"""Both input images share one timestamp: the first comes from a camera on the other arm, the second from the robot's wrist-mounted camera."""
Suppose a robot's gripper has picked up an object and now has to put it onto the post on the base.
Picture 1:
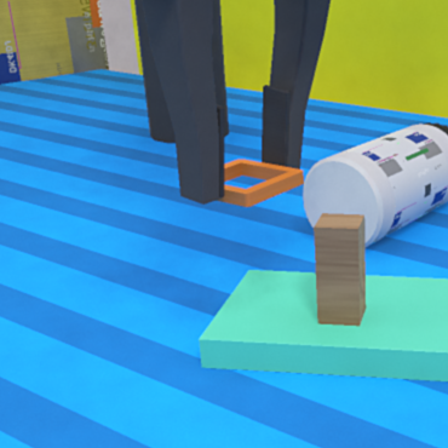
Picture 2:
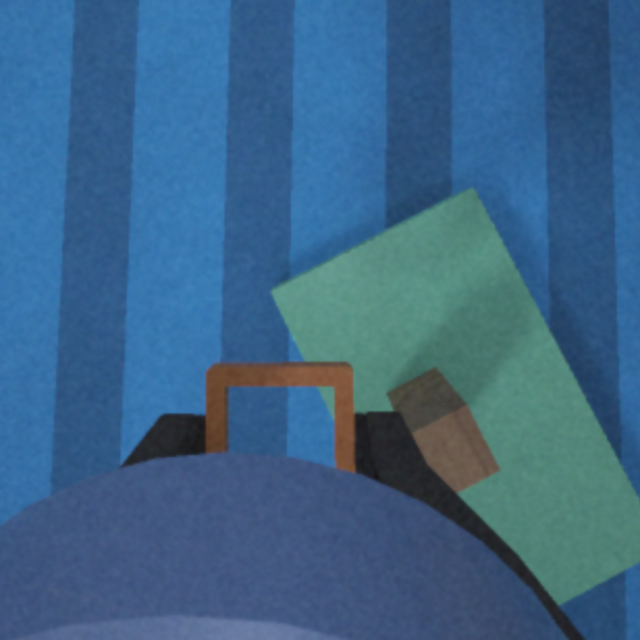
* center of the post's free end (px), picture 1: (339, 220)
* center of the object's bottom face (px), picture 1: (244, 188)
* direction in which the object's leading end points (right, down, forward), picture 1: [0.01, 0.90, 0.44]
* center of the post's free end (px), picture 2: (452, 453)
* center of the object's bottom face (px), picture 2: (281, 435)
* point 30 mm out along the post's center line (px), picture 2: (482, 505)
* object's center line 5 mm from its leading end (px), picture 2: (279, 443)
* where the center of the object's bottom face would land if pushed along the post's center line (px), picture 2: (286, 407)
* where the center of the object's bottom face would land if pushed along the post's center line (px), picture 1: (248, 245)
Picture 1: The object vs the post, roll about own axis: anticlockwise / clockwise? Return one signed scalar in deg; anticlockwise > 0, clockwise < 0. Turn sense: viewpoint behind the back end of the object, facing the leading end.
-26
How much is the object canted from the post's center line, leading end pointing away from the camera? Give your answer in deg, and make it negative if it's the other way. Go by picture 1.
+1
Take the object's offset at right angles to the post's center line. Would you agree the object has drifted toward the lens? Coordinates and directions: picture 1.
Yes
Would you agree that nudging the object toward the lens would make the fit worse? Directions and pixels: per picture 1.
Yes
